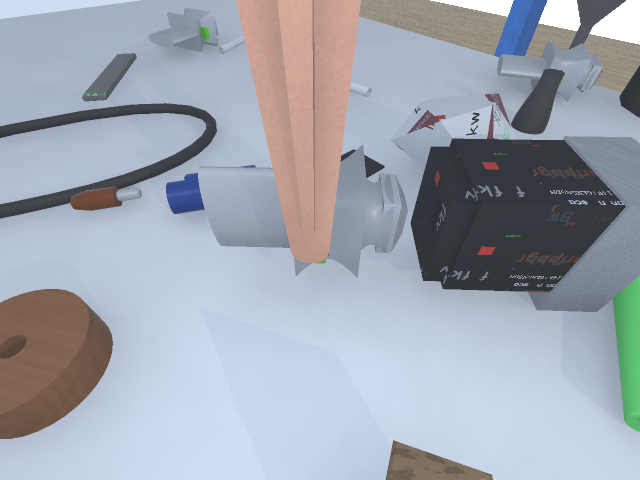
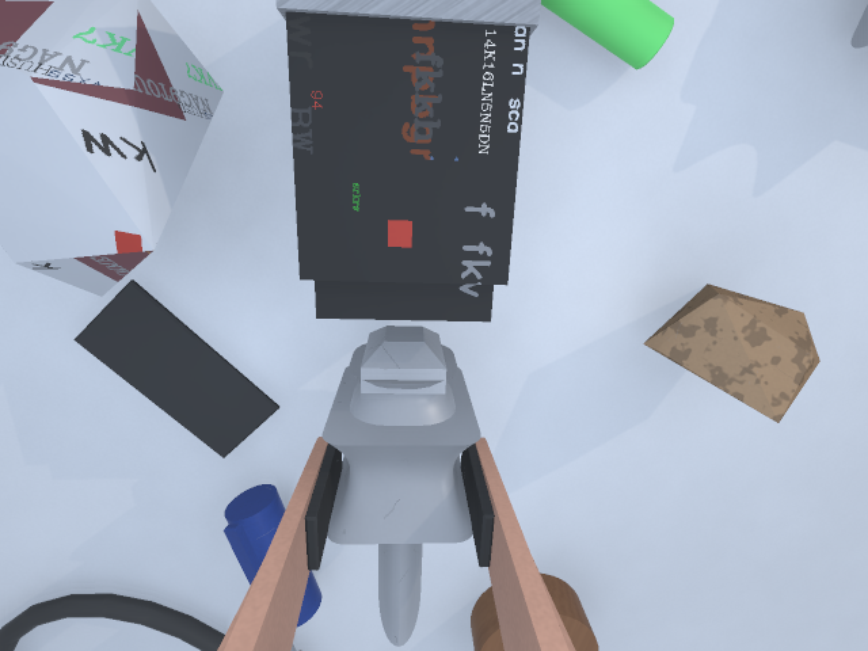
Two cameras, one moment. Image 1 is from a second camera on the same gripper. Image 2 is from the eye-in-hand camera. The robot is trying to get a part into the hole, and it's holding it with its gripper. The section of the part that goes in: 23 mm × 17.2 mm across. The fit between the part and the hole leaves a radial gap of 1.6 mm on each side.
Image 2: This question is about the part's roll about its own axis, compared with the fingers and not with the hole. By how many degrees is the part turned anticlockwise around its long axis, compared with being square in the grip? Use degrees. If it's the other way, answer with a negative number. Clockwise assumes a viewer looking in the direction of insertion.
0
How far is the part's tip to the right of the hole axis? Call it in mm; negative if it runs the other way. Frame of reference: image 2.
0.0
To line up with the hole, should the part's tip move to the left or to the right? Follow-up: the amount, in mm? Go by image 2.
0.0 mm
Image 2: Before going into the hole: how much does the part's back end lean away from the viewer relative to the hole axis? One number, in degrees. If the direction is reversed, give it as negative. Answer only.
0
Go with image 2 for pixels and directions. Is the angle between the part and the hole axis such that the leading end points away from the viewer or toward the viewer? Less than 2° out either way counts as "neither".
neither
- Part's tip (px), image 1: (403, 214)
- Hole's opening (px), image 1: (426, 215)
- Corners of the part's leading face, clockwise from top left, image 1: (404, 194), (407, 210), (402, 234), (399, 218)
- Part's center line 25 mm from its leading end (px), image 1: (333, 213)
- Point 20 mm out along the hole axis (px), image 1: (370, 213)
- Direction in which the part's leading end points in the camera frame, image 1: [1.00, 0.03, -0.03]
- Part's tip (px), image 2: (404, 333)
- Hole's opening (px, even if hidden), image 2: (405, 296)
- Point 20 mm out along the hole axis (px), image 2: (403, 381)
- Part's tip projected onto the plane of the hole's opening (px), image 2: (405, 296)
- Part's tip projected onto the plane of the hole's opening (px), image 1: (426, 215)
